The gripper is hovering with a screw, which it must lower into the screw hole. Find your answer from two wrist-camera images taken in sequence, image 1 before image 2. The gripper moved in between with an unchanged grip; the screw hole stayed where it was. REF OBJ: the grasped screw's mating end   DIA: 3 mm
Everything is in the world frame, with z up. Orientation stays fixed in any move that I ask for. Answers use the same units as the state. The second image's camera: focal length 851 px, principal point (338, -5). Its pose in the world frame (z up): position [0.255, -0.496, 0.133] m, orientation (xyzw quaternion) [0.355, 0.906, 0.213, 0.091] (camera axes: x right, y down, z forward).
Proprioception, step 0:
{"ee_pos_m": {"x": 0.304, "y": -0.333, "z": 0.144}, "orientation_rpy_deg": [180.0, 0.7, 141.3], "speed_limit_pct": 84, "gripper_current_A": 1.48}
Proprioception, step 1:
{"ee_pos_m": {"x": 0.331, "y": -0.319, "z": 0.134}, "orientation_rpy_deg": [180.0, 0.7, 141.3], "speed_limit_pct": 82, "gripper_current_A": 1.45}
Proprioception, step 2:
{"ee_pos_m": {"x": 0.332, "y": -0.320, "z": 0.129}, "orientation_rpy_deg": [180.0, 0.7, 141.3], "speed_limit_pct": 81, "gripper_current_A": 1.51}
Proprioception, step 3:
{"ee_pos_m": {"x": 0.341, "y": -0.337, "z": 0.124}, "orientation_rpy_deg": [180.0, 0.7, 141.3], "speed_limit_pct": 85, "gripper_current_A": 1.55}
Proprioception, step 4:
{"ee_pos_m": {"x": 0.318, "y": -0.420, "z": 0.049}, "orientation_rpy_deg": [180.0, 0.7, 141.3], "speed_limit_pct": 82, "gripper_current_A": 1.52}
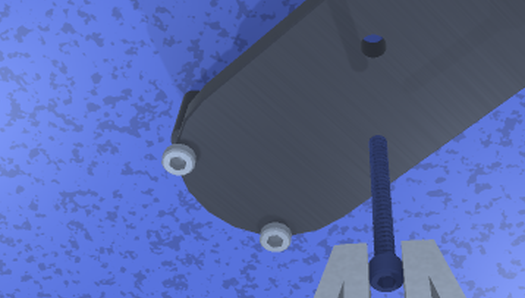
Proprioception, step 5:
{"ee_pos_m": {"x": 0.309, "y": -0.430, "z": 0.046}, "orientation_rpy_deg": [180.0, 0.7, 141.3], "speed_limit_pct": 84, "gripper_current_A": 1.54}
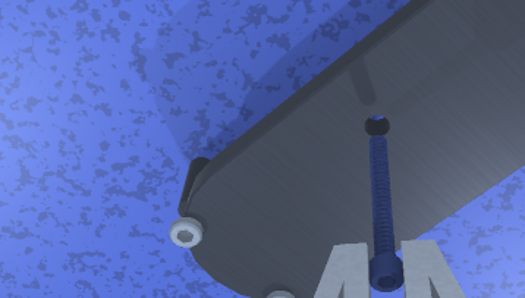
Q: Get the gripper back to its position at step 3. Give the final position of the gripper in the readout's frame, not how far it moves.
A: {"x": 0.341, "y": -0.337, "z": 0.124}
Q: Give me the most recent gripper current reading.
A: 1.54 A
